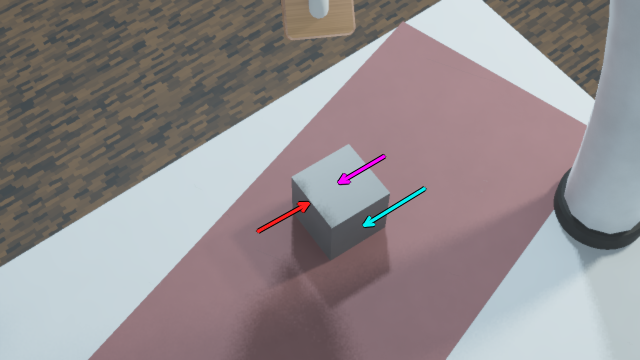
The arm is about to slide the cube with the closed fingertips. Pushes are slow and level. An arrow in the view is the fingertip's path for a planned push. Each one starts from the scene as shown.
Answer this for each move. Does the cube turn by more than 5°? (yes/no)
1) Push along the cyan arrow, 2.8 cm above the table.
yes
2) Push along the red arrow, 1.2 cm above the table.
yes
